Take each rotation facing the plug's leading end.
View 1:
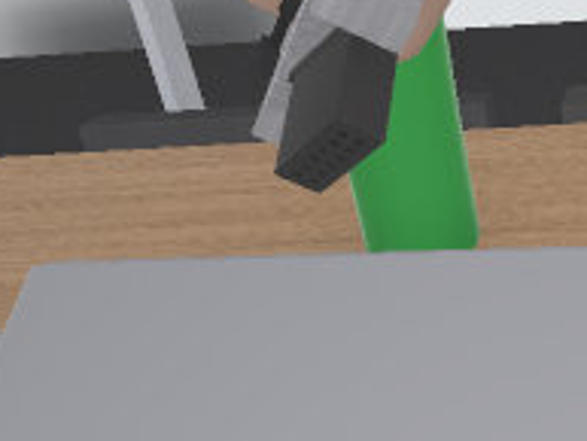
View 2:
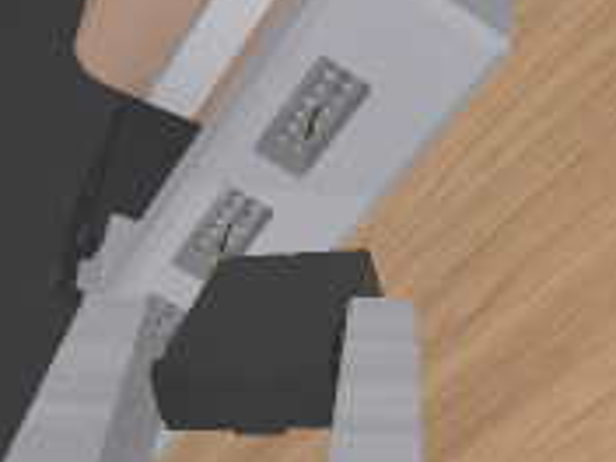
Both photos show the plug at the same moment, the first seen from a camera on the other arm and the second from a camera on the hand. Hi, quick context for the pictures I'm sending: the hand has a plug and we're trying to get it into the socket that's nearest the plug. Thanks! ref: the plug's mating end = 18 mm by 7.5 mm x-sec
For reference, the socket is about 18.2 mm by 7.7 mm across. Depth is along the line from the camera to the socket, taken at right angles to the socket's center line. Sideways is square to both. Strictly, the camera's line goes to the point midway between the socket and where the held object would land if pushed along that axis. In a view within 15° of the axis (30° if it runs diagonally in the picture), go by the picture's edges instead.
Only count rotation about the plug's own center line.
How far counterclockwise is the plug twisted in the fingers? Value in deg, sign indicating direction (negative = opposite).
-11

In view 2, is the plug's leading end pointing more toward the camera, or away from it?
away

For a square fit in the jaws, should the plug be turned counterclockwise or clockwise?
counterclockwise
